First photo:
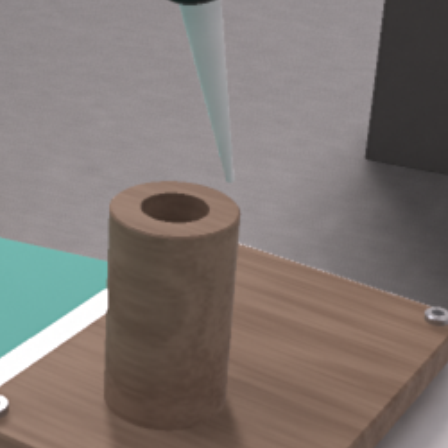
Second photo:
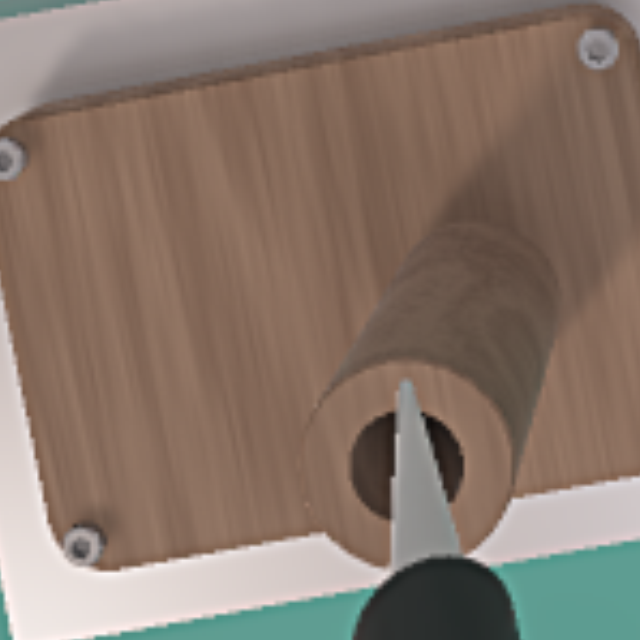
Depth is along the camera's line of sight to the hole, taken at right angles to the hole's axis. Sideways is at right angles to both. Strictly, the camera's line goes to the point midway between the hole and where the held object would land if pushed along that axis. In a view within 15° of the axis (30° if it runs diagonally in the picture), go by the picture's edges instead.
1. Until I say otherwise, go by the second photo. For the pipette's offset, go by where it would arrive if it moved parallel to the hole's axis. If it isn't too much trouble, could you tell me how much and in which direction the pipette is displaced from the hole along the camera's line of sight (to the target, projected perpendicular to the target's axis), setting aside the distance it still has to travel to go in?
15.2 mm toward the camera
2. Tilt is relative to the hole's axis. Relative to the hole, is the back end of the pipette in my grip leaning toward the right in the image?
Yes
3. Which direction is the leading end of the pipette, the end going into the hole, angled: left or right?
left
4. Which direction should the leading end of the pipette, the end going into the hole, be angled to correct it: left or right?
right
